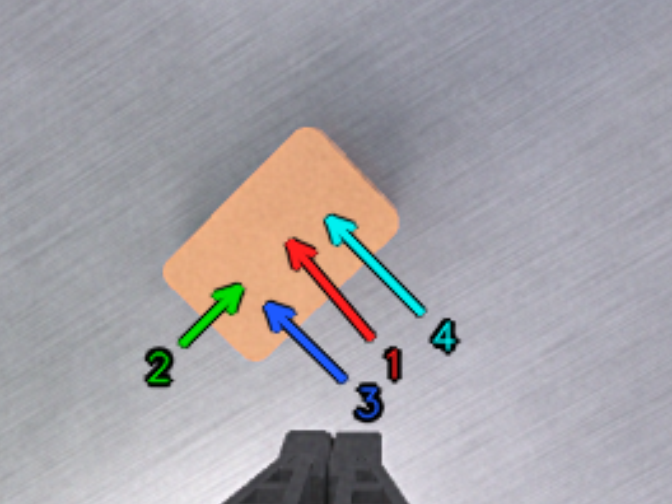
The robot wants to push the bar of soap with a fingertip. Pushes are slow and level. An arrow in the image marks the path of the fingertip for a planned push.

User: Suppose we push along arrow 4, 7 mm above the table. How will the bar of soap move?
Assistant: It slides, and turns counterclockwise by about 30° (seen from above).
